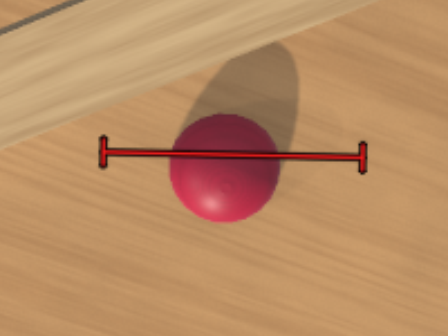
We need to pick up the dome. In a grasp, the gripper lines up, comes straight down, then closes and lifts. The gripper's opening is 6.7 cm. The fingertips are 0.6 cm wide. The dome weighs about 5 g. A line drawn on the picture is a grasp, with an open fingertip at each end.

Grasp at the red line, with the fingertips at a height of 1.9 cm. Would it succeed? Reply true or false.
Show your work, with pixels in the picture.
Open fingertips: [103, 152] and [362, 157]
Way in: clear.
Between the pads: nothing. They close 0.5 cm short of it.
Answer: false
